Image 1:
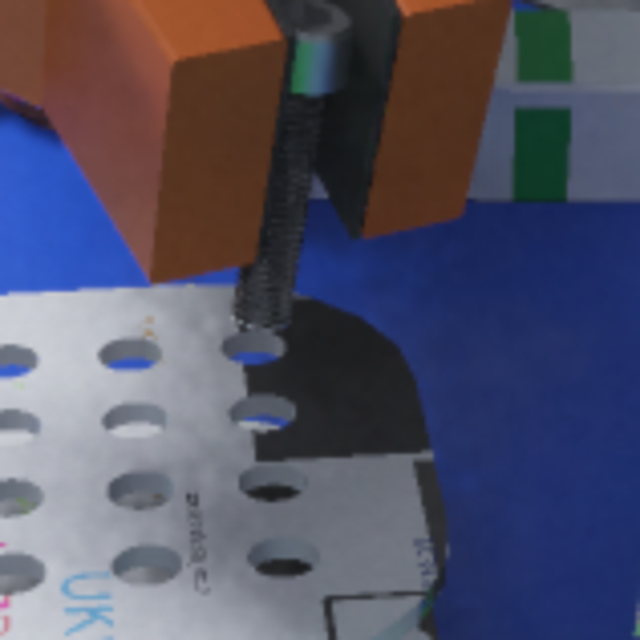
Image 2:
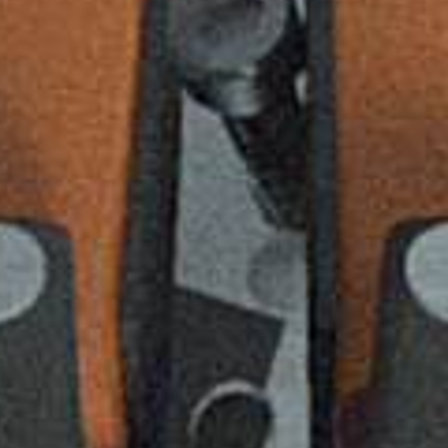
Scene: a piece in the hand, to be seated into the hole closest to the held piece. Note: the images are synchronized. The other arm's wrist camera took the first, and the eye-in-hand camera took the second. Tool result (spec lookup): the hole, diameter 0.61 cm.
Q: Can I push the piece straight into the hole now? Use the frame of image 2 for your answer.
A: No. Tilt the piece's upper end 8.9° right and 2.5° towards the camera, pivoting on its bottom. Move the piece 0.6 mm left. Then push it straight in.

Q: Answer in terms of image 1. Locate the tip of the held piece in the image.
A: (260, 317)

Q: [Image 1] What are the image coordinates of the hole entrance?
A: (272, 482)

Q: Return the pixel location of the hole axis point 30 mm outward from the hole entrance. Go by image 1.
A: (265, 162)

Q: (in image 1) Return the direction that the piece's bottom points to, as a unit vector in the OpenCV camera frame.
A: [-0.14, 0.74, 0.66]

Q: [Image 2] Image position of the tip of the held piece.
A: (296, 199)

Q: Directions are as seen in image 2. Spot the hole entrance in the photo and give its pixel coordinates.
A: (285, 271)

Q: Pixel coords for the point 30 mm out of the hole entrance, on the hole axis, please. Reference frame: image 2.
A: (288, 112)

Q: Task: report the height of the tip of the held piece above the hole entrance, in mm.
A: 16.0

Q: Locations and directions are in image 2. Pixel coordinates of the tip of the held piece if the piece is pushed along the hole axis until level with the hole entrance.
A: (294, 276)

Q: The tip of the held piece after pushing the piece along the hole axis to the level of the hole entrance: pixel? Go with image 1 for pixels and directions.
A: (264, 481)

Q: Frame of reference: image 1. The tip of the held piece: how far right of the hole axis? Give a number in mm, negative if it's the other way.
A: -0.7

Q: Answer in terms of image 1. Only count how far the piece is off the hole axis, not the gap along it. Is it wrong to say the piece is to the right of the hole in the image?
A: Yes
